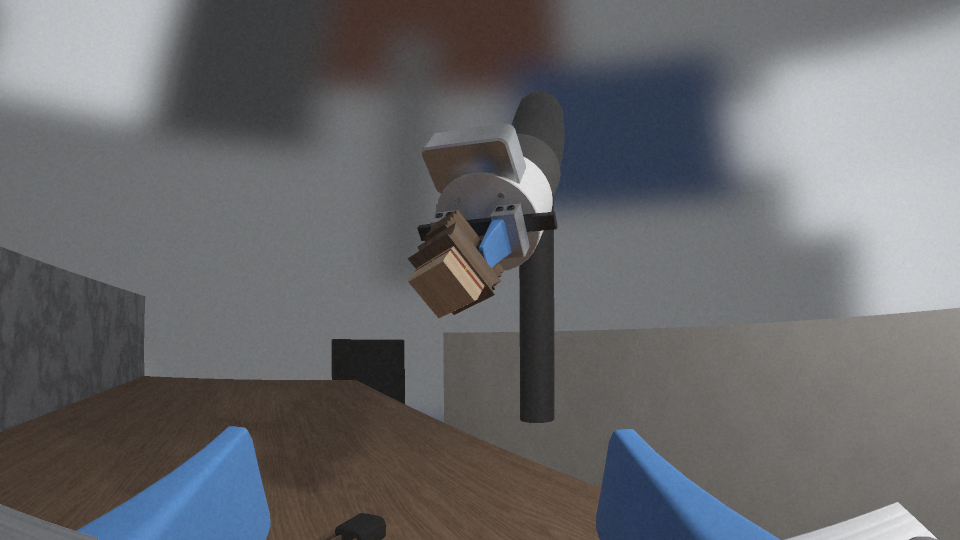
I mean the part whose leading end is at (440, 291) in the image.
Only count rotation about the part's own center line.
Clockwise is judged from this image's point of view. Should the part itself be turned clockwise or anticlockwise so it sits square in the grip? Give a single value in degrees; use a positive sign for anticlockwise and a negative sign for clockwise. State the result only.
-24

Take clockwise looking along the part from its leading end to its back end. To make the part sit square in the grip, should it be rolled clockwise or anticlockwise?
Clockwise

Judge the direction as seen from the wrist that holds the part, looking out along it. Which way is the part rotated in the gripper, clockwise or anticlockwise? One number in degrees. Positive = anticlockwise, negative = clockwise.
-24

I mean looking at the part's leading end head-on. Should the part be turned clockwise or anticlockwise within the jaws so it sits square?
Clockwise
